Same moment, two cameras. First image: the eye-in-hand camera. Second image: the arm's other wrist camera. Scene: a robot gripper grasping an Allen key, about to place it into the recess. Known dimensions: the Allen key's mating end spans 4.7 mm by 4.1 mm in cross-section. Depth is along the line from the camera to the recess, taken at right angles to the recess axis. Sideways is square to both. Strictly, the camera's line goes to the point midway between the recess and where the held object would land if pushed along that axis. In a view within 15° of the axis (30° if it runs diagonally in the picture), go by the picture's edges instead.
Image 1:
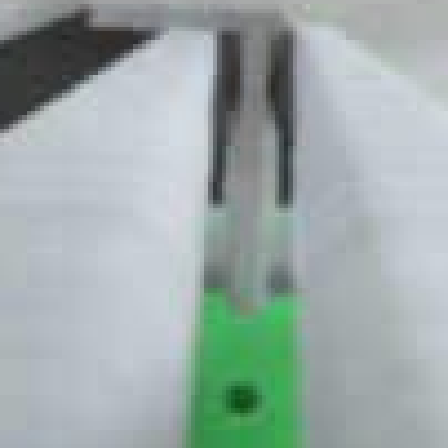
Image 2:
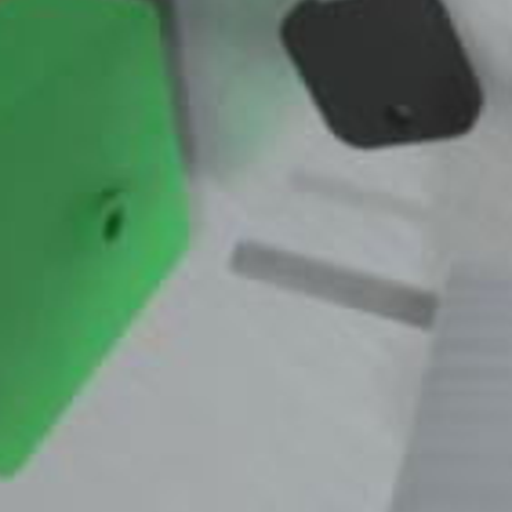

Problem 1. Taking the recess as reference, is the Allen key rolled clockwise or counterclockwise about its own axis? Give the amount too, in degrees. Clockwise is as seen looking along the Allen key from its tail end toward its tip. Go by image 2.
Hard to tell from this view: somewhere between 26° clockwise and 3° counterclockwise. A closer look or another angle would help.
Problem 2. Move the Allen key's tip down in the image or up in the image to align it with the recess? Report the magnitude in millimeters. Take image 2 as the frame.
Down, 0.6 mm
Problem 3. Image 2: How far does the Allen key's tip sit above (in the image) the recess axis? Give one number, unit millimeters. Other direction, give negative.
0.6
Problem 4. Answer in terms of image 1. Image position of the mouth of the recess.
(240, 397)
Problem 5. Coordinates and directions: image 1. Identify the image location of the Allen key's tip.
(245, 302)
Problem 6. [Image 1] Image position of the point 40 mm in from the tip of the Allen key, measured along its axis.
(256, 26)
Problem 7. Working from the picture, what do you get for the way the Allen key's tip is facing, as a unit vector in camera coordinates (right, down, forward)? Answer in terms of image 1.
[-0.02, 0.76, 0.64]
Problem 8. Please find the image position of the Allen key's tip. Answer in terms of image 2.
(238, 255)
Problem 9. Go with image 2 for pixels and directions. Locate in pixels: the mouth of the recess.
(114, 224)
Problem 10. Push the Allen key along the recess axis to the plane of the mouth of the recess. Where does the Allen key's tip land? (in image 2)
(118, 220)
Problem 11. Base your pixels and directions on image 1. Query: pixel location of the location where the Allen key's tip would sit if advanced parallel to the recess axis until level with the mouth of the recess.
(241, 392)
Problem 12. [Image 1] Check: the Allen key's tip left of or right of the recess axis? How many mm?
0.0 mm
